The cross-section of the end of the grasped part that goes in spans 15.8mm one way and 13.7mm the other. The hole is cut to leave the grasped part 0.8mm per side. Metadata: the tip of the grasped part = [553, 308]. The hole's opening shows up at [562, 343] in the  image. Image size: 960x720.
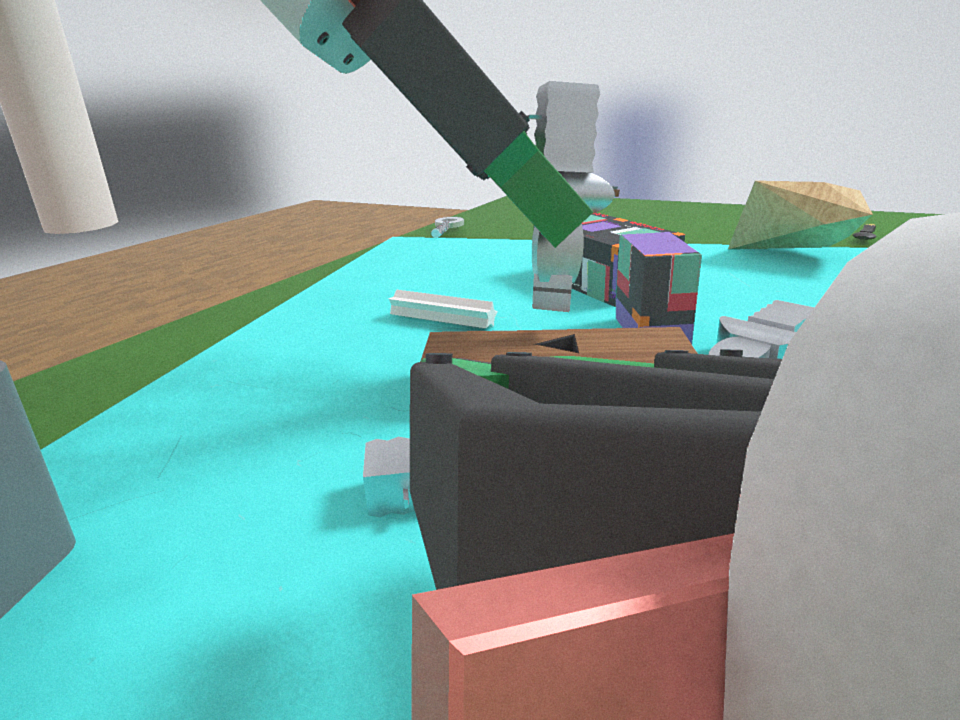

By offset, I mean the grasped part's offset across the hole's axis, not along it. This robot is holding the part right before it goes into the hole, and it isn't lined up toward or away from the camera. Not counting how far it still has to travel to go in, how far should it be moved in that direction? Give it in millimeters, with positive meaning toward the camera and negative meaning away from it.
+9.1 mm

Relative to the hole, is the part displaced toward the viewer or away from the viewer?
Away from the viewer

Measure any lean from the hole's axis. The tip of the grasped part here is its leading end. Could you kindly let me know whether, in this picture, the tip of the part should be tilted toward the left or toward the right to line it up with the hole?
The tip should be tilted toward the right.

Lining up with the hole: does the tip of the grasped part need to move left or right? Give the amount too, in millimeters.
Right, 4.0 mm

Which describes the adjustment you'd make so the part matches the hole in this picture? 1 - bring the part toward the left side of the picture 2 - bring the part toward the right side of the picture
2

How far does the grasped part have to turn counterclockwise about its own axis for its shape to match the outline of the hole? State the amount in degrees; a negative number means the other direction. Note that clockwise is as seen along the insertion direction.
-14

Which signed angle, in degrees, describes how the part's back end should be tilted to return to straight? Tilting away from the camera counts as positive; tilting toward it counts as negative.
-10°

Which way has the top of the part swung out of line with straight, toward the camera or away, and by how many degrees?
Away from the camera, 10°

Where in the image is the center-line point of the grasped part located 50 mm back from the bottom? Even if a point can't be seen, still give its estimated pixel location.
[561, 184]

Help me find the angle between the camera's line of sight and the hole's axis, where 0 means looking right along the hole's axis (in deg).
67°

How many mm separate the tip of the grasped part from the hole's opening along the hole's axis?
11.8 mm

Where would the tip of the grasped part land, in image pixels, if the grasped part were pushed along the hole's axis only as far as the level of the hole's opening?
[552, 335]
